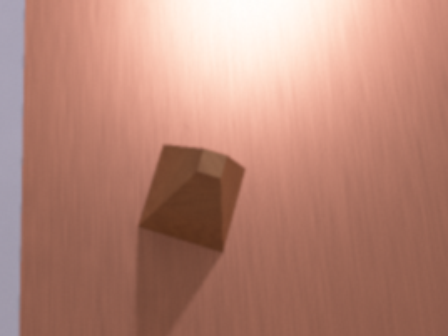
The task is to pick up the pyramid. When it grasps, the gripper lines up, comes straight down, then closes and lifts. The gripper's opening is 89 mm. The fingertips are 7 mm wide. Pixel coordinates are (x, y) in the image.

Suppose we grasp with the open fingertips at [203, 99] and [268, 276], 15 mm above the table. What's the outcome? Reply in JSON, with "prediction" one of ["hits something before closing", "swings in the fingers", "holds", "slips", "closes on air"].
{"prediction": "slips"}
